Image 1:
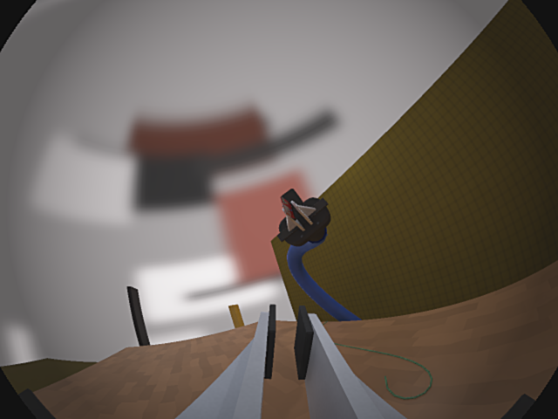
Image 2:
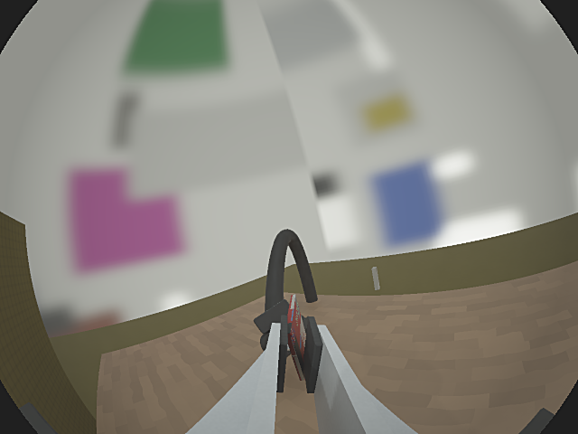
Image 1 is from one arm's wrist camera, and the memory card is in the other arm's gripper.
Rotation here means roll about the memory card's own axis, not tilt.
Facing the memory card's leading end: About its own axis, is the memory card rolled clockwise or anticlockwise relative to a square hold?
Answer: Clockwise
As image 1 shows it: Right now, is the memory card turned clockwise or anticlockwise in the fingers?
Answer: Clockwise
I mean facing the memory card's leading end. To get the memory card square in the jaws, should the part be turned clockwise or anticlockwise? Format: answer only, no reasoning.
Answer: Anticlockwise
